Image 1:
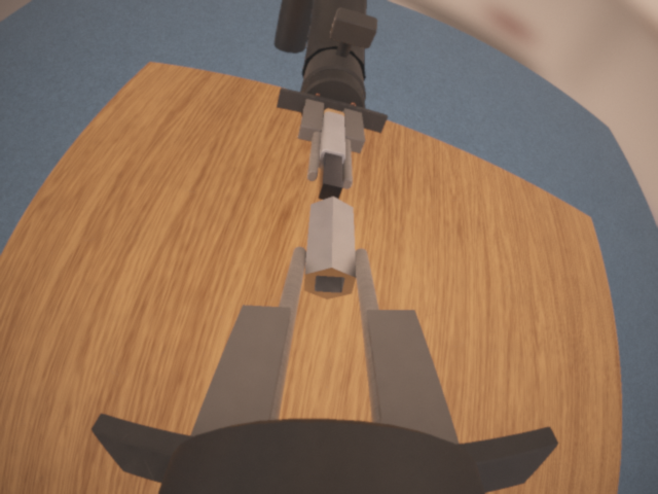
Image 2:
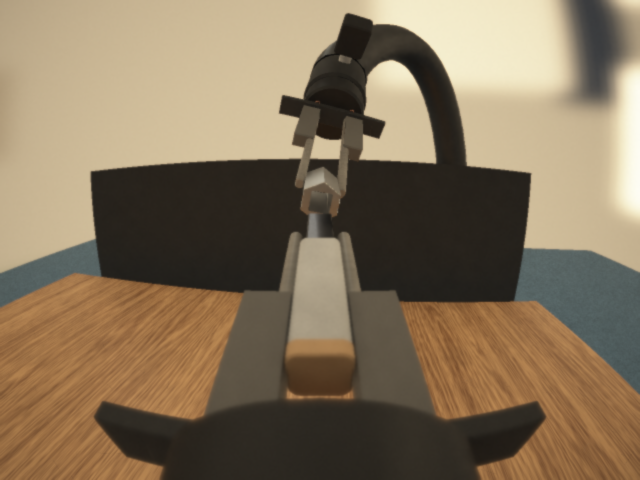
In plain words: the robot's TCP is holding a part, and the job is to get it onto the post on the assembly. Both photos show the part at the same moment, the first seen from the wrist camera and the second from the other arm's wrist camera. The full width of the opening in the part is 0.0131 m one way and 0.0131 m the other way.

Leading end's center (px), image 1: x=331, y=214
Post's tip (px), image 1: x=330, y=193
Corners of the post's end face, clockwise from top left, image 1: x=322, y=183, x=343, y=187, x=337, y=203, x=317, y=198
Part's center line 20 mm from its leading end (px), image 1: x=330, y=241
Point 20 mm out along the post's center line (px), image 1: x=329, y=215
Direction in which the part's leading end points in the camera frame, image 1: [0.02, -0.76, 0.65]
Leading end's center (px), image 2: x=320, y=202
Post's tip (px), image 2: x=320, y=224
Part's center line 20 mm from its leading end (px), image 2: x=320, y=193
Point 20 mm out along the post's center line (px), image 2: x=320, y=211
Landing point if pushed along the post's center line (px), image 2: x=320, y=216
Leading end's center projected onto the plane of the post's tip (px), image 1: x=331, y=187

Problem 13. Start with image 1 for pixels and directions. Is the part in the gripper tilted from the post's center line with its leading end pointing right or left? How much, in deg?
0°

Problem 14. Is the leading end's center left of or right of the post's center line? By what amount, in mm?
0.8 mm right

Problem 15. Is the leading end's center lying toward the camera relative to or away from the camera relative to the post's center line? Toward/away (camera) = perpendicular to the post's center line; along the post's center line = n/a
Toward

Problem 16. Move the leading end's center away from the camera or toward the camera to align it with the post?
Away

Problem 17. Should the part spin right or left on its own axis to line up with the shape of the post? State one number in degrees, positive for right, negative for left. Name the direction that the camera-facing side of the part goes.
10

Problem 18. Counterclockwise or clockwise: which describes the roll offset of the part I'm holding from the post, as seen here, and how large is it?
Counterclockwise, 10°.
